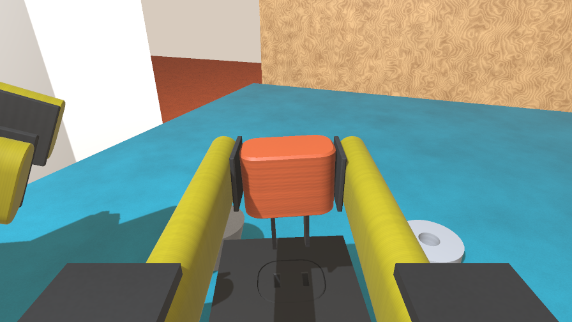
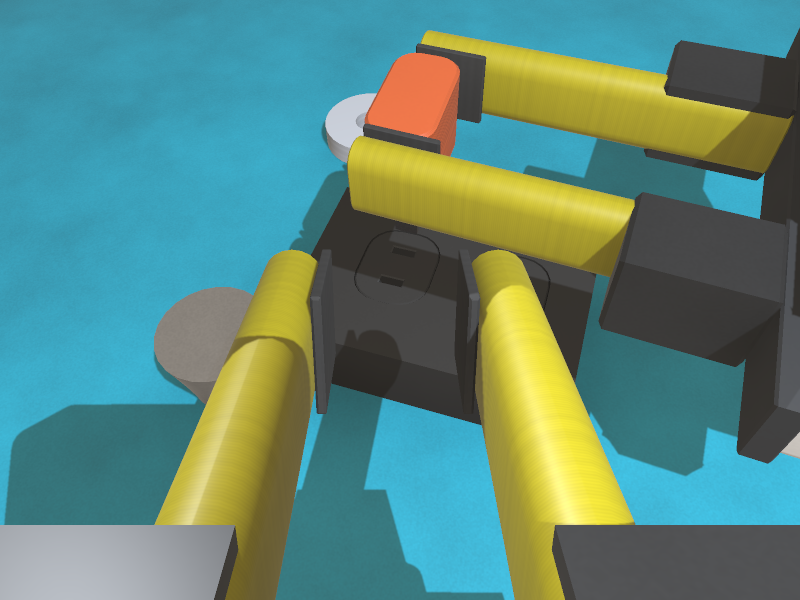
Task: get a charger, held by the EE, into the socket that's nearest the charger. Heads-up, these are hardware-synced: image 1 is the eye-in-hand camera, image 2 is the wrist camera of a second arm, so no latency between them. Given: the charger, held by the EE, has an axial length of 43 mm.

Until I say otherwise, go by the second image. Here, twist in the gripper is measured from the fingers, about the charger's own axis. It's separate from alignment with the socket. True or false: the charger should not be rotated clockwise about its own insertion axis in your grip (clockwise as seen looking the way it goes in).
False
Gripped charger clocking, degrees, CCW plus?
+4°
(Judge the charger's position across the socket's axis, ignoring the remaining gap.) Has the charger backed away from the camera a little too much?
No
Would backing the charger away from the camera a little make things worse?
No
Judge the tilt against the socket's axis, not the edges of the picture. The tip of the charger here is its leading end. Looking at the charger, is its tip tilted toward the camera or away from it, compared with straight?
away
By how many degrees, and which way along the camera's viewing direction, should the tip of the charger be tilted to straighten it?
2° toward the camera
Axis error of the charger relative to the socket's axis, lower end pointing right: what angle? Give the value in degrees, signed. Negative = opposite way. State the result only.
-1
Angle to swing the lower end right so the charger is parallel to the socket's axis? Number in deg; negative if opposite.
1
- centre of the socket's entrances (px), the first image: (291, 279)
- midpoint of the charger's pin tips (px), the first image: (290, 243)
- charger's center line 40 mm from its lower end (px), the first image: (287, 152)
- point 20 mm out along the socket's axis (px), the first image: (291, 244)
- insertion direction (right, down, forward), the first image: [0.00, 0.90, 0.43]
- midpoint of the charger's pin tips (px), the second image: (413, 214)
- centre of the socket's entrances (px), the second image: (397, 265)
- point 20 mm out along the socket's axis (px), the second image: (395, 222)
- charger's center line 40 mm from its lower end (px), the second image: (413, 101)
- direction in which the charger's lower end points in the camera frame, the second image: [0.02, 0.59, 0.81]
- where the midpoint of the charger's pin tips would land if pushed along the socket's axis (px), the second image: (414, 271)
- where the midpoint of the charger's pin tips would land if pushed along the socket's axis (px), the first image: (290, 290)
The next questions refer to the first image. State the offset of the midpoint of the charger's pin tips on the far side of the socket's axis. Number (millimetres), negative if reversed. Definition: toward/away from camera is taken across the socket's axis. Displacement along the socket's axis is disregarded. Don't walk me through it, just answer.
-5.9
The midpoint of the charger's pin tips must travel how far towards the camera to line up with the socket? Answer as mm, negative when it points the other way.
-5.9
